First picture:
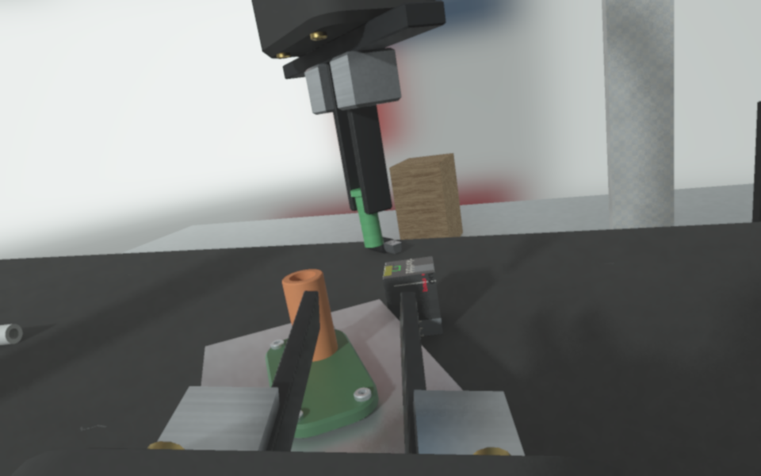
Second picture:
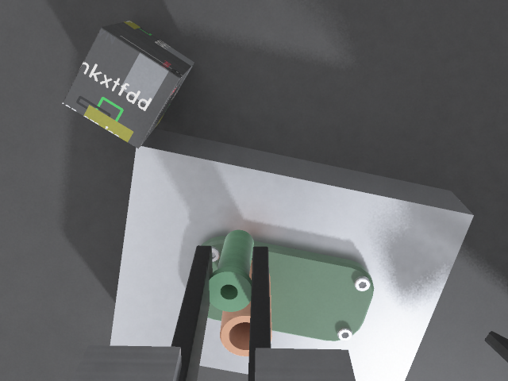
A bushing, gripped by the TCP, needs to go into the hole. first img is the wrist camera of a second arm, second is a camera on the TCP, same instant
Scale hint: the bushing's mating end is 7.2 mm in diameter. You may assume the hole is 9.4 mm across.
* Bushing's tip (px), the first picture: (374, 244)
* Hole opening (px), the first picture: (302, 276)
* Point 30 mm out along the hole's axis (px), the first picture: (284, 192)
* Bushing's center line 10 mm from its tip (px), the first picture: (369, 219)
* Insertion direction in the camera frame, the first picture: [0.16, 0.95, 0.26]
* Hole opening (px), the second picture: (245, 336)
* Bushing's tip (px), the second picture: (239, 242)
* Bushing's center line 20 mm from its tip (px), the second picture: (229, 287)
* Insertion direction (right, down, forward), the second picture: [0.01, -0.37, 0.93]
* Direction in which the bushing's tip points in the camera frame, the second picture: [0.07, -0.37, 0.92]
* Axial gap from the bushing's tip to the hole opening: 2.8 mm
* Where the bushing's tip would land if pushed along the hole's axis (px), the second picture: (239, 237)
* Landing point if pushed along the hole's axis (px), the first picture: (375, 251)
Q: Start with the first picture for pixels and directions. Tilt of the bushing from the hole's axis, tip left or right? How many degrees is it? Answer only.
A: Right, 1.3°
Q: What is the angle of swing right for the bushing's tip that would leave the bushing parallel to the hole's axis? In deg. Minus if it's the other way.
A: -1.3
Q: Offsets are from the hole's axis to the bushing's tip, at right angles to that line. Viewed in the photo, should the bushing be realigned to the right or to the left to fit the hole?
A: Left
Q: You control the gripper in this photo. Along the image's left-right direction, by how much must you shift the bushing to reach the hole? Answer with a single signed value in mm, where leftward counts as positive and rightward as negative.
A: +27.7 mm
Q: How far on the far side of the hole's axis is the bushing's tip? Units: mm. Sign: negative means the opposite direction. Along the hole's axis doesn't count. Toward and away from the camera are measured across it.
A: 12.5
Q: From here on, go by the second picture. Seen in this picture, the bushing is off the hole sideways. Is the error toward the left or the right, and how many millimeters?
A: Toward the left, 3.3 mm
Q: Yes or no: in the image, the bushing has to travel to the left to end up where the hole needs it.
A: No
